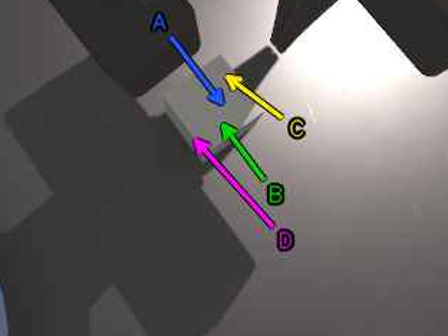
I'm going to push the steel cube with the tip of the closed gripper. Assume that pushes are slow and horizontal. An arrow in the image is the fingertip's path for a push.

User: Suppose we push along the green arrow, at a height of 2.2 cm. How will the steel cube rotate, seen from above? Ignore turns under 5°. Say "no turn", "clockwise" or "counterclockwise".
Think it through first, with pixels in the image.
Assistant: The push goes from [263, 178] to [223, 125].
In the image, it goes mostly up.
The center of mass is at [211, 111].
The push's line passes through the center of mass.
Pushing up, through the center of mass, slides it with almost no turn.
Answer: no turn
